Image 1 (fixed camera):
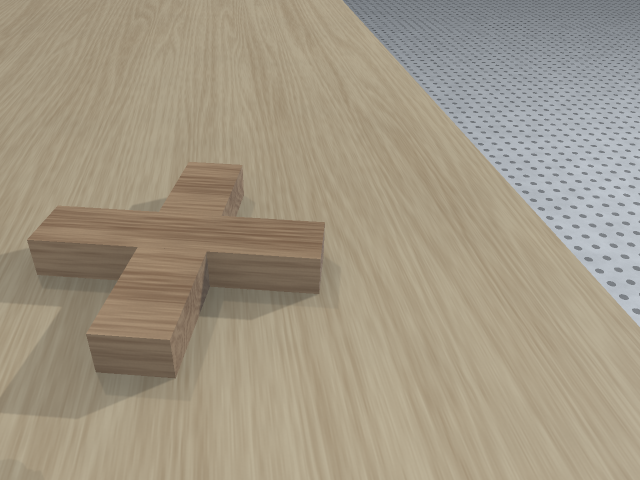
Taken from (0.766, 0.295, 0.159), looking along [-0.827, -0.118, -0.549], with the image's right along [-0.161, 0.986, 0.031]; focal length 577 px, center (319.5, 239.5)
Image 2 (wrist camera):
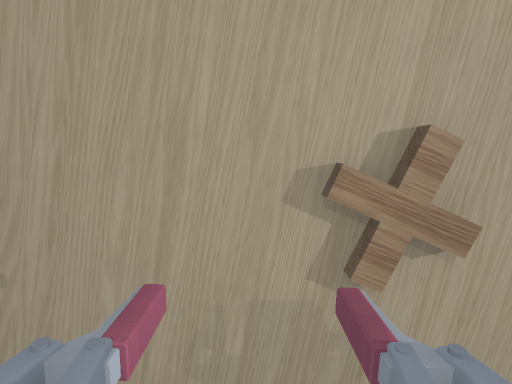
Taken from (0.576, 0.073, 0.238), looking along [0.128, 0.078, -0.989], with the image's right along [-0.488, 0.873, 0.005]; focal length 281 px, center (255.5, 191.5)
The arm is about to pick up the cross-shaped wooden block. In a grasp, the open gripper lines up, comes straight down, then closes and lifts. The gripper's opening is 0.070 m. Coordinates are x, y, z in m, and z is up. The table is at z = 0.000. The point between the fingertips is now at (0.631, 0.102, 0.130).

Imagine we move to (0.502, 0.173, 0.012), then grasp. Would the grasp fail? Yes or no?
Yes
